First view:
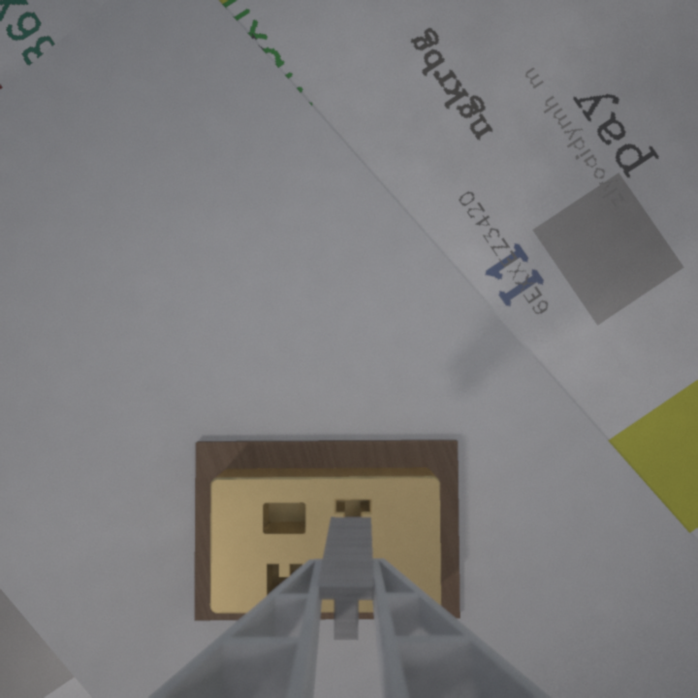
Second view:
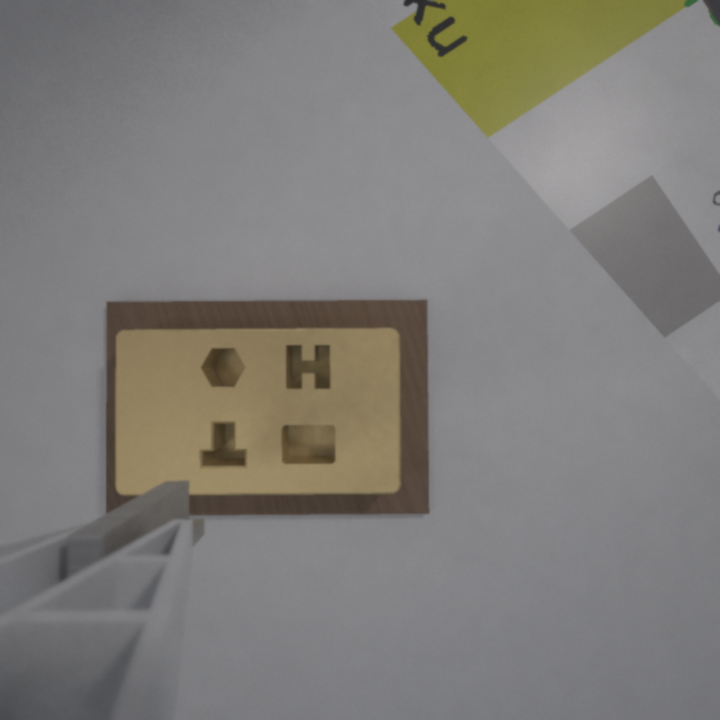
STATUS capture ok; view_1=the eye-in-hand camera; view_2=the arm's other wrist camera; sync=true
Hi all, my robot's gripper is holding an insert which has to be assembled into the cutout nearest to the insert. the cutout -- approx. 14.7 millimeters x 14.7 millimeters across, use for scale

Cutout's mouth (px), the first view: (353, 517)
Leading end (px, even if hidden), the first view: (351, 536)
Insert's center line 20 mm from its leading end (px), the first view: (349, 565)
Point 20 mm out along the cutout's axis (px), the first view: (353, 535)
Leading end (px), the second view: (178, 507)
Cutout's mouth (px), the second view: (223, 445)
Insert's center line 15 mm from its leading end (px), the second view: (154, 525)
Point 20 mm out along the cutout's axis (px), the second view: (204, 456)
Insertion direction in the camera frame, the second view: [0.00, 0.02, 1.00]
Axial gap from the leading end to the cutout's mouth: 43.6 mm
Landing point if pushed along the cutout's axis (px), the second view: (227, 469)
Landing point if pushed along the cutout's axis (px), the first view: (350, 498)
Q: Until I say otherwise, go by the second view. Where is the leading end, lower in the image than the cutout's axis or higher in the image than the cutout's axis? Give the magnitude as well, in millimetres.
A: Lower, 8.4 mm
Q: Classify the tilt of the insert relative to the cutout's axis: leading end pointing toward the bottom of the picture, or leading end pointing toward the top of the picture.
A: Down
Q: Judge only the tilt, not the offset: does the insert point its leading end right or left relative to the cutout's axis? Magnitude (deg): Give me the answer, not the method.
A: Left, 2°
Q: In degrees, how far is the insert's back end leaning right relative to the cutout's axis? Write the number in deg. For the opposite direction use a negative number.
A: 2
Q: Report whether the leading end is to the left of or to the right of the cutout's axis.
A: Right
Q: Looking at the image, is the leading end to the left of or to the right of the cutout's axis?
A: Right
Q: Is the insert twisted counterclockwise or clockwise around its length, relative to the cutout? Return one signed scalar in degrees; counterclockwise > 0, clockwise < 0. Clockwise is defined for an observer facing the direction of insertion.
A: 0
